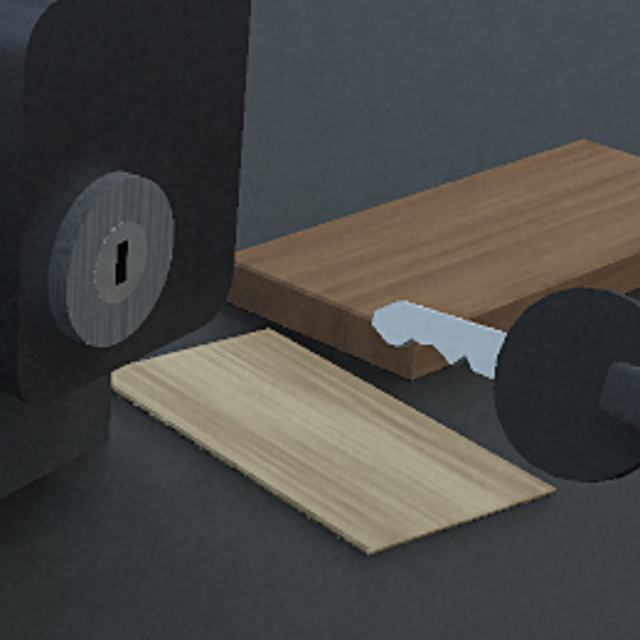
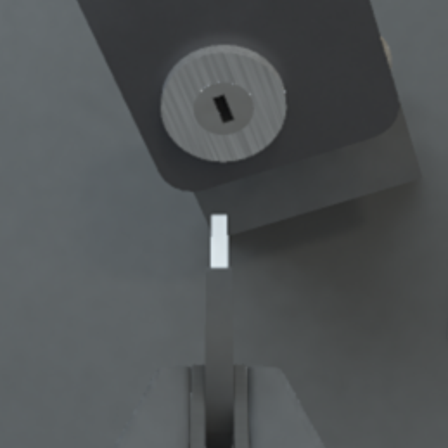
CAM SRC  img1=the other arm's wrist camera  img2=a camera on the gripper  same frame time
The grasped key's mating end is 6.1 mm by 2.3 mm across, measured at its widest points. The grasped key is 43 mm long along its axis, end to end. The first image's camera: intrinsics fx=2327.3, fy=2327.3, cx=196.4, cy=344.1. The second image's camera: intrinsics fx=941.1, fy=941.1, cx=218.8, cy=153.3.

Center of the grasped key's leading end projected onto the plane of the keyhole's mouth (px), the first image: (121, 236)
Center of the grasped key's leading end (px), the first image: (377, 317)

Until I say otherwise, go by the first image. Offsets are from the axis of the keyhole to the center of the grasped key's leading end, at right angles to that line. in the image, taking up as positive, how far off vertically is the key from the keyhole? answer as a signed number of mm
+3.6 mm

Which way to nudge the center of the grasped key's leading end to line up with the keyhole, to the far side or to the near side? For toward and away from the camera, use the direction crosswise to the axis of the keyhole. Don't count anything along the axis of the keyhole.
Far side

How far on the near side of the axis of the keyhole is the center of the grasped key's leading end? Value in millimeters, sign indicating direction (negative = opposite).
2.0
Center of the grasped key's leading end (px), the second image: (219, 220)
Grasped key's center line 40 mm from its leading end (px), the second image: (219, 413)

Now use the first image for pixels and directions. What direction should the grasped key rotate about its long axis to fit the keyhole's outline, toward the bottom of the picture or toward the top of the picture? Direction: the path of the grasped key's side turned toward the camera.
Down
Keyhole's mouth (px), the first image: (121, 262)
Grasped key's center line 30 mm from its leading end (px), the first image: (580, 382)
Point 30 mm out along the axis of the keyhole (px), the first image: (297, 320)
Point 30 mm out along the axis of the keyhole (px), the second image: (227, 195)
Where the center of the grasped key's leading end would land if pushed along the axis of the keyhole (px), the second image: (215, 92)
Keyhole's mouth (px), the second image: (223, 108)

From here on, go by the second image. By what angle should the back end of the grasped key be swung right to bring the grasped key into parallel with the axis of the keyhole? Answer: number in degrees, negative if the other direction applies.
1

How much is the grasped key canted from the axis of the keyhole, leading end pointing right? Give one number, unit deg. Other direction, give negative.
1
